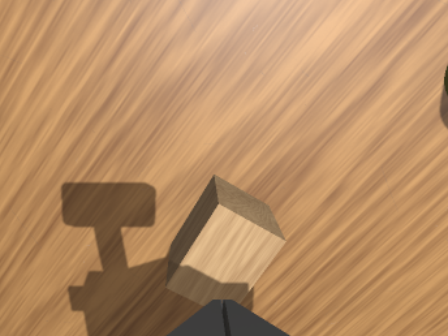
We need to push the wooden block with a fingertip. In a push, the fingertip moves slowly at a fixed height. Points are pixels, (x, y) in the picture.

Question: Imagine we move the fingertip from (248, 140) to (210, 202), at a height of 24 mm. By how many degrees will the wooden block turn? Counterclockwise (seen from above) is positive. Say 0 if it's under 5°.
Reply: 30
